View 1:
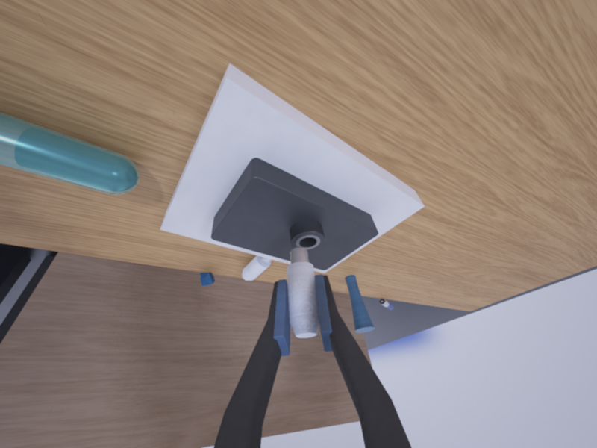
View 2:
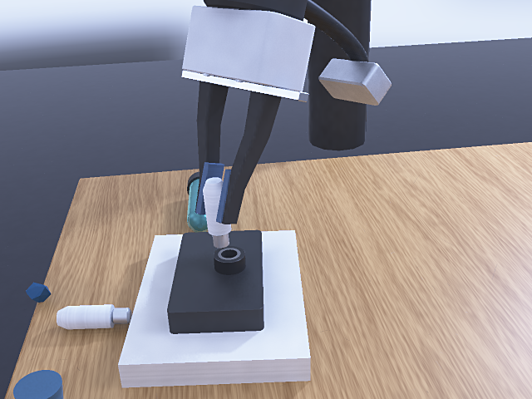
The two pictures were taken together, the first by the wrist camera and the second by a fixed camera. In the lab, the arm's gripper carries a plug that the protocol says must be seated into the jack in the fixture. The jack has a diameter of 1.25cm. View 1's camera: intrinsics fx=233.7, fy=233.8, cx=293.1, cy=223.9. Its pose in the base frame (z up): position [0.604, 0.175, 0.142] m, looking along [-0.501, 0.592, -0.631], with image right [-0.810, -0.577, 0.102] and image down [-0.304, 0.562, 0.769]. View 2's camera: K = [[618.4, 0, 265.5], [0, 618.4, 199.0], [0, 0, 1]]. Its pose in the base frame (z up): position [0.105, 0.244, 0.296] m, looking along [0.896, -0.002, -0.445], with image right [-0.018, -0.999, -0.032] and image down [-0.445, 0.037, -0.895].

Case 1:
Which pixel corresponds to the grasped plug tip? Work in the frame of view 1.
[298, 249]
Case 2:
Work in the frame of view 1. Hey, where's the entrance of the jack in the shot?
[308, 242]
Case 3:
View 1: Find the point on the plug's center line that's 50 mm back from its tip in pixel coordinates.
[305, 325]
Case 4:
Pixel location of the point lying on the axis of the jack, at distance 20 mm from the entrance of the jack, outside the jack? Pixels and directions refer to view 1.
[312, 267]
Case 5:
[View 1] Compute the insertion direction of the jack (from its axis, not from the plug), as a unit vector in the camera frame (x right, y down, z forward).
[-0.10, -0.77, 0.63]
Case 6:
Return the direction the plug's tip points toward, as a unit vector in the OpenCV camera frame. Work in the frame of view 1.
[-0.07, -0.79, 0.61]
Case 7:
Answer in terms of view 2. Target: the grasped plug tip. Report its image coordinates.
[221, 246]
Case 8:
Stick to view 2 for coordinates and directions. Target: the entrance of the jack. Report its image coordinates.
[229, 253]
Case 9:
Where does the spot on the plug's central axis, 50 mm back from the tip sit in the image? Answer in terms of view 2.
[214, 186]
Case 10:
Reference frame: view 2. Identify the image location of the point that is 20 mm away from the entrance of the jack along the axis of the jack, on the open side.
[227, 230]
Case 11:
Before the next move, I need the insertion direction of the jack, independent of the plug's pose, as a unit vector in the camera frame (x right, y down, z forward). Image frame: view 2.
[0.03, 0.89, 0.44]
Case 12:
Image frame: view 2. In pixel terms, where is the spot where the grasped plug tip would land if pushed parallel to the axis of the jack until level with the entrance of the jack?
[222, 250]
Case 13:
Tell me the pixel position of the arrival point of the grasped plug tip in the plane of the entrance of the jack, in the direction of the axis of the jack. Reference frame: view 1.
[297, 244]
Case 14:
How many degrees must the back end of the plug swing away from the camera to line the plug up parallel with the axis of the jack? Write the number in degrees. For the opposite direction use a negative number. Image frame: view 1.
-1.2
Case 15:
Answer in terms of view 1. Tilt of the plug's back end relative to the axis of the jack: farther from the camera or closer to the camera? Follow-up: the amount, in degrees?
farther, 1.2°
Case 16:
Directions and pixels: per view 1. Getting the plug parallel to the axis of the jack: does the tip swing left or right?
left
